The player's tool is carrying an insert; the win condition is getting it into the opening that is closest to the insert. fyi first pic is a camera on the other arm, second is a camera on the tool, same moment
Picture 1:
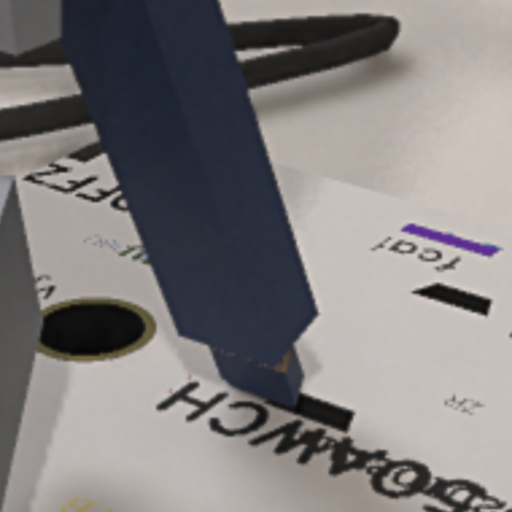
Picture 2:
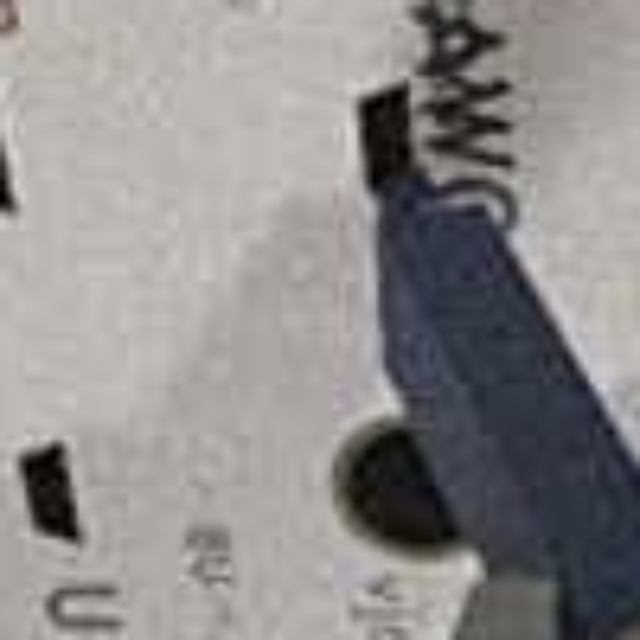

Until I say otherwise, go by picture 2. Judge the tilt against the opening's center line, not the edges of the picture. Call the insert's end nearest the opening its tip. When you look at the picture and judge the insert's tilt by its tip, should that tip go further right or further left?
The tip should go further right.

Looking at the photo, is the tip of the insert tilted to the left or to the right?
To the left.

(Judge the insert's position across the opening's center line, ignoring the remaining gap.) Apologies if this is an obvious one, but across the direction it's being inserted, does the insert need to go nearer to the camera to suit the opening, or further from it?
nearer

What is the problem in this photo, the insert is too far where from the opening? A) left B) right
B

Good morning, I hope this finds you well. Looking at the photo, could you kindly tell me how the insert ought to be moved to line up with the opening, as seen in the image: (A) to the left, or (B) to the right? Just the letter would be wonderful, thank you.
A

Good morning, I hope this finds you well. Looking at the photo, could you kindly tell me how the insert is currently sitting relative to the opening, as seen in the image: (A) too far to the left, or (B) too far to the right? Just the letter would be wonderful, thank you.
B
